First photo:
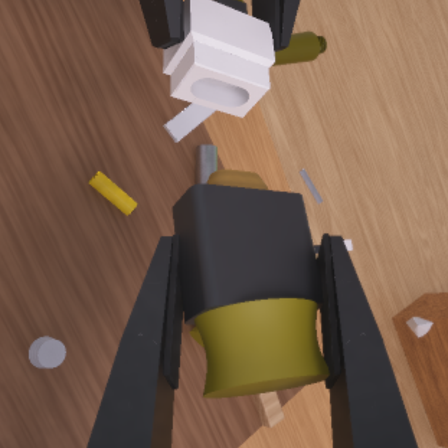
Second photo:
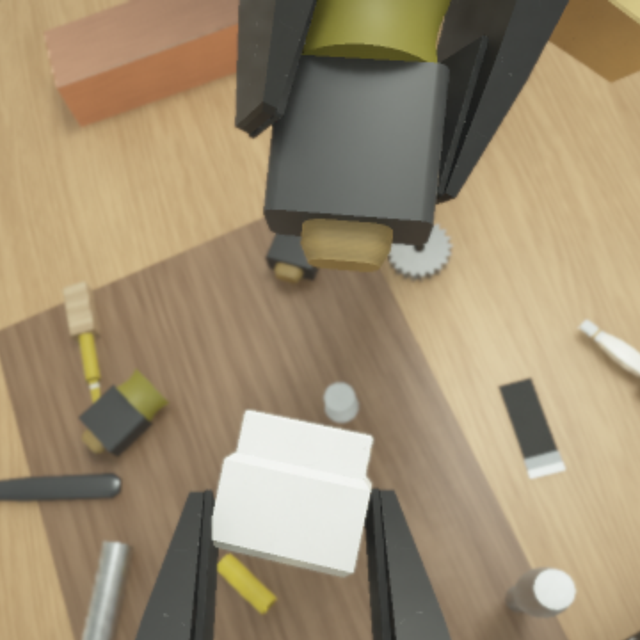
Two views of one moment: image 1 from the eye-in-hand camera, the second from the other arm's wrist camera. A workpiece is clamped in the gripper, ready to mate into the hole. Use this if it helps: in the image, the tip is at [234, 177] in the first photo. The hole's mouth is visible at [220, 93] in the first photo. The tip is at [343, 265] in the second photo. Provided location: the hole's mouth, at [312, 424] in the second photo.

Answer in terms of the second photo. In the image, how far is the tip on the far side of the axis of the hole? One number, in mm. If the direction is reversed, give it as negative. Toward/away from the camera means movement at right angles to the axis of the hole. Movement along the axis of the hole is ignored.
-4

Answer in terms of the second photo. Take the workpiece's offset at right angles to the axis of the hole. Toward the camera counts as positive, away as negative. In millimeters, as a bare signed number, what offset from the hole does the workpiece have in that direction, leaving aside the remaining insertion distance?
4

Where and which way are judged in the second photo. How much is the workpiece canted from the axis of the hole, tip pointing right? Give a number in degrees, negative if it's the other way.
6

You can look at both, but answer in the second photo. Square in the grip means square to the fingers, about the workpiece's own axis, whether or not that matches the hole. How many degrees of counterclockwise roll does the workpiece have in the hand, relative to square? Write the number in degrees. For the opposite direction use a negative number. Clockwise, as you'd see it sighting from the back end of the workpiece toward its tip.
-29

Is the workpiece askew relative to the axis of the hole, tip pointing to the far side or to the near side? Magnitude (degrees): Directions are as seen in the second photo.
near side, 1 deg

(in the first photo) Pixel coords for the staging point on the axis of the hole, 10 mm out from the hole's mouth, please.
[222, 124]

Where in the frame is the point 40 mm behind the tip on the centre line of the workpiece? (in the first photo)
[263, 352]

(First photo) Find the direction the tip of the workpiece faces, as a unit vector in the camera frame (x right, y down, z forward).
[-0.16, -0.89, 0.42]

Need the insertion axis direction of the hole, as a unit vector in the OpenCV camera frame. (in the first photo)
[-0.07, -0.88, 0.48]

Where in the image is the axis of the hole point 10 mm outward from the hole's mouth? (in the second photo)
[324, 369]

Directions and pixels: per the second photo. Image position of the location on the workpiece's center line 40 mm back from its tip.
[367, 36]

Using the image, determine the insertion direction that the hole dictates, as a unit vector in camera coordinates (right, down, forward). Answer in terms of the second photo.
[-0.21, 0.98, 0.00]

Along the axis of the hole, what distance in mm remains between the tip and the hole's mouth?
28 mm

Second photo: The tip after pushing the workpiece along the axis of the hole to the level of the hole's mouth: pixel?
[310, 423]

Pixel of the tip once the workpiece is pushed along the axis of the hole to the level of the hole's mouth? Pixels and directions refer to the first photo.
[228, 83]
